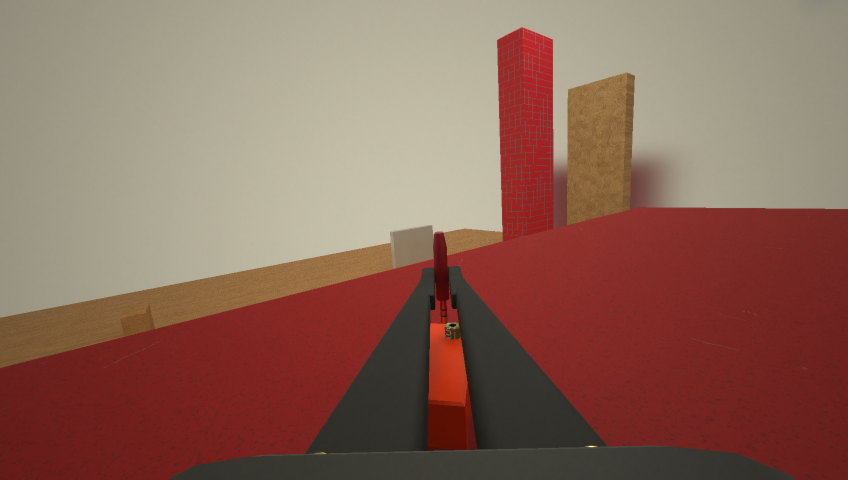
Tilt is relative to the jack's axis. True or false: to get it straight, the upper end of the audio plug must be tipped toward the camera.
False

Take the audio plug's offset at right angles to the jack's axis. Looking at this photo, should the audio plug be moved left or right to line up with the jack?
It should be moved right.

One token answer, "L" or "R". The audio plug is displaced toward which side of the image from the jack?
L

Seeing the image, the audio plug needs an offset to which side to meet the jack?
The right
